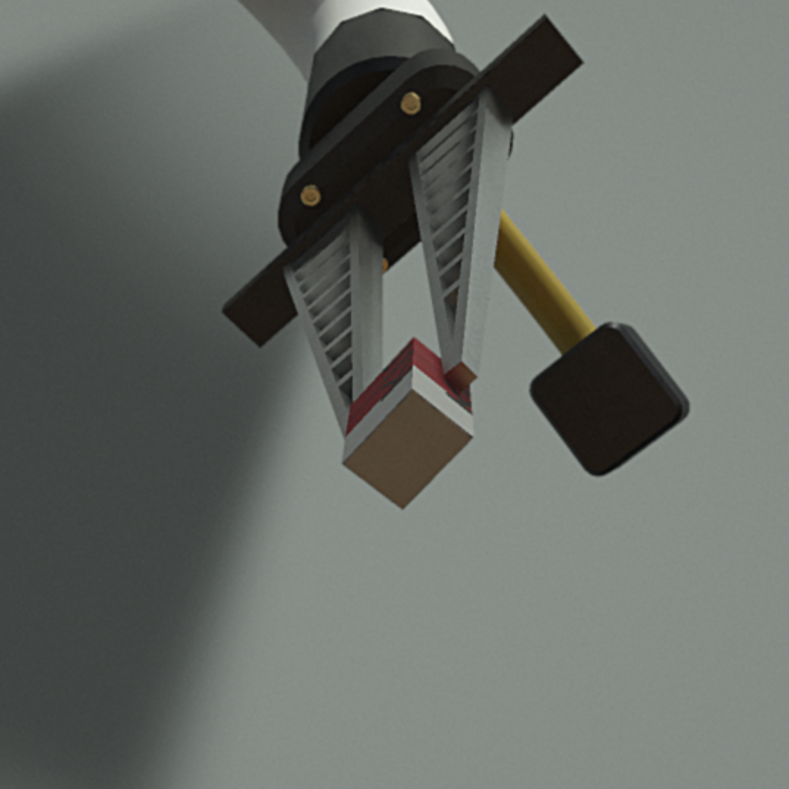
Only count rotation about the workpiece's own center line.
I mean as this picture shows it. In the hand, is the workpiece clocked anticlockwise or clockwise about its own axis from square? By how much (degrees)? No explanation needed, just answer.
Anticlockwise, 7.4°
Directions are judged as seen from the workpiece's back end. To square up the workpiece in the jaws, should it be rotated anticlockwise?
Yes
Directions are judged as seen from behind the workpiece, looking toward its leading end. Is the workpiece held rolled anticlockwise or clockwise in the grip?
Clockwise
